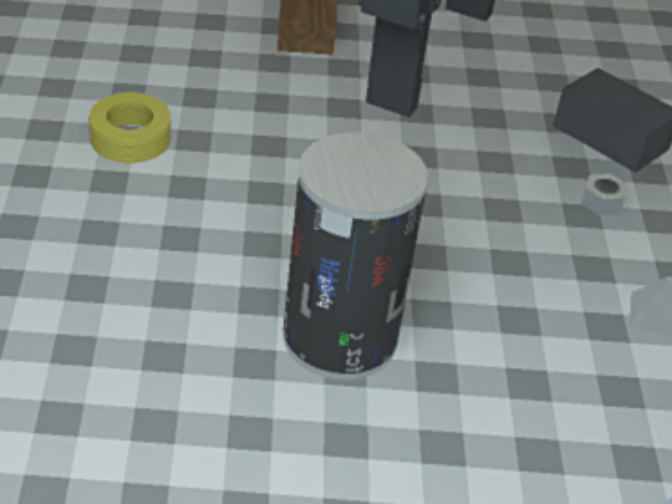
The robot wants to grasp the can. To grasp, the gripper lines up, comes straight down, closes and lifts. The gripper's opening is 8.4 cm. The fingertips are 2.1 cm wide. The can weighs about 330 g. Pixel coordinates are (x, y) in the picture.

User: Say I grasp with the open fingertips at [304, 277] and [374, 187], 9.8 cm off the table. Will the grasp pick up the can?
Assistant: No
